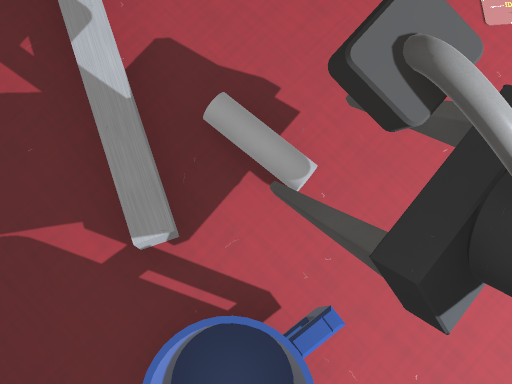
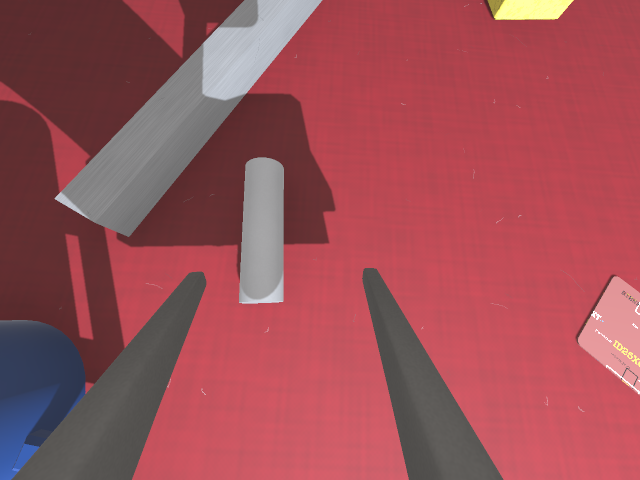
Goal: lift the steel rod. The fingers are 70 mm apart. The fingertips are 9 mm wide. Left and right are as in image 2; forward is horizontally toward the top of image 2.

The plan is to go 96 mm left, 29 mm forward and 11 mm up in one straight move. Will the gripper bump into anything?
Yes.
